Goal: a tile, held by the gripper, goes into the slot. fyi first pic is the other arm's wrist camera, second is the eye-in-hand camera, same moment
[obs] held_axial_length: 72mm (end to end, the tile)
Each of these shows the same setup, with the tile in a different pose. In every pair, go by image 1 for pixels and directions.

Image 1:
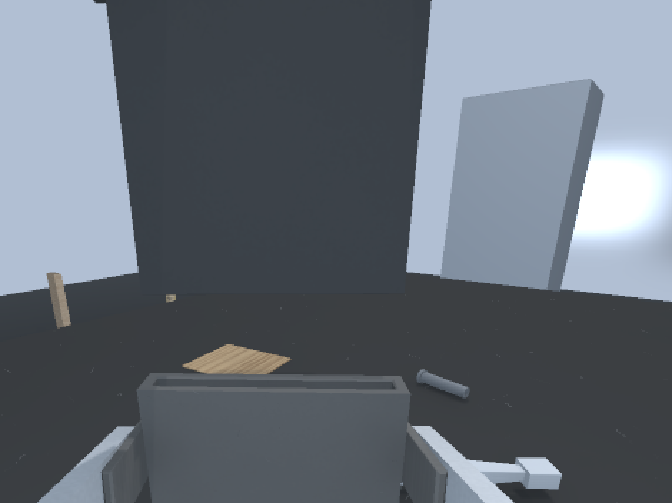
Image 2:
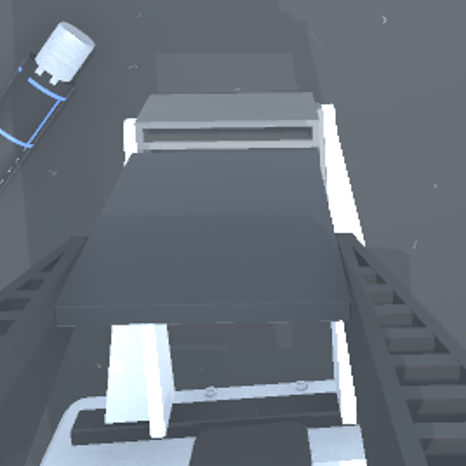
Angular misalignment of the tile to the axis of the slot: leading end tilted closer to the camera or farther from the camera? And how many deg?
0°
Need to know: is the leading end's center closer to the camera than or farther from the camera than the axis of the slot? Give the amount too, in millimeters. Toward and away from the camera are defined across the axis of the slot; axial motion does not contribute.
0.0 mm
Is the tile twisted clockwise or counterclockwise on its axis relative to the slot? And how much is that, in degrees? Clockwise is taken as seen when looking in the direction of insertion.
0°
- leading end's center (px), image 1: (269,292)
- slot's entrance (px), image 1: (271,382)
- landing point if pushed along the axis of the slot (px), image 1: (271,382)

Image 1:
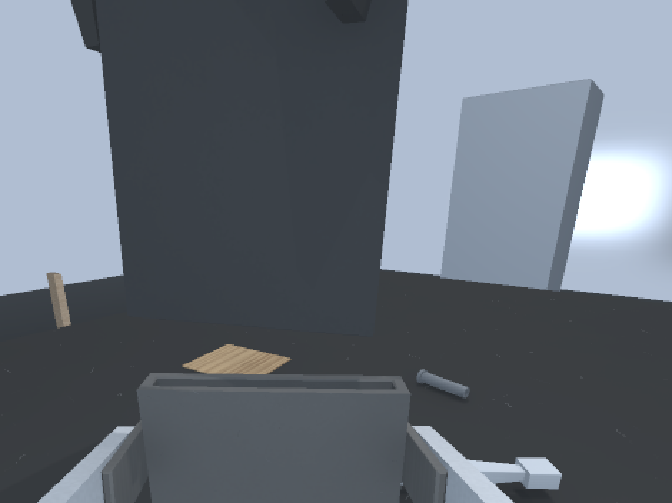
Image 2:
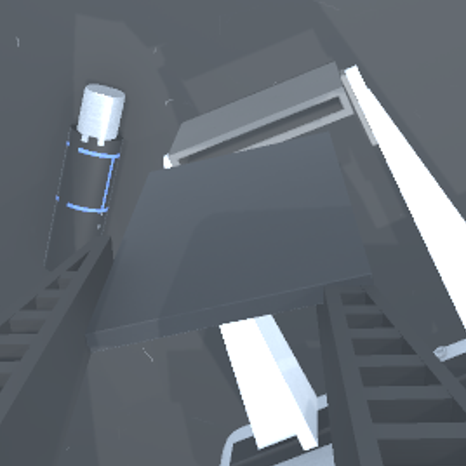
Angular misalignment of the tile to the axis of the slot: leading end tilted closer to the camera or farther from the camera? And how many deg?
0°
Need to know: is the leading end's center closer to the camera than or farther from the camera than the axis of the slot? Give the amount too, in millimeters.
0.6 mm farther
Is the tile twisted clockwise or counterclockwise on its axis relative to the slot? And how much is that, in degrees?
10° clockwise
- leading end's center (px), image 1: (244,323)
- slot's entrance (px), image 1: (271,382)
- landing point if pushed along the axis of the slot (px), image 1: (246,382)
